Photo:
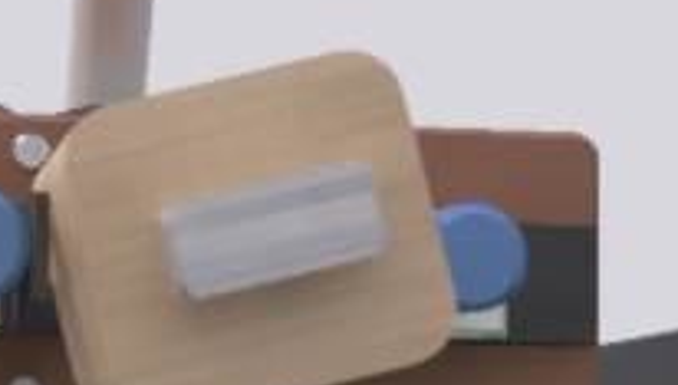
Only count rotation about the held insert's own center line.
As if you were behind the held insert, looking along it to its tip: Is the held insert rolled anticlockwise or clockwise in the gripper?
Clockwise
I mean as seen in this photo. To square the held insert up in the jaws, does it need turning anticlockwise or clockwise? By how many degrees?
15° clockwise
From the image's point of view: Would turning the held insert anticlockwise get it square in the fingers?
No
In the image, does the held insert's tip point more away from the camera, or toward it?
Toward
